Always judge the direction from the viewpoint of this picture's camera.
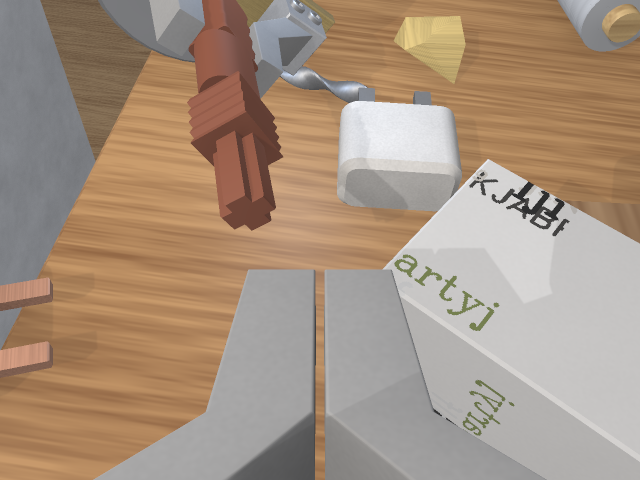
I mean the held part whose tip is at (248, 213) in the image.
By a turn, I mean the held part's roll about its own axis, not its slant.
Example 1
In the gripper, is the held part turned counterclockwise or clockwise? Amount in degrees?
22 deg clockwise
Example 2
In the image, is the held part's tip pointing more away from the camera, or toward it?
toward
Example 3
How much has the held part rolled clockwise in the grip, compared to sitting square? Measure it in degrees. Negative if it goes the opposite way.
22
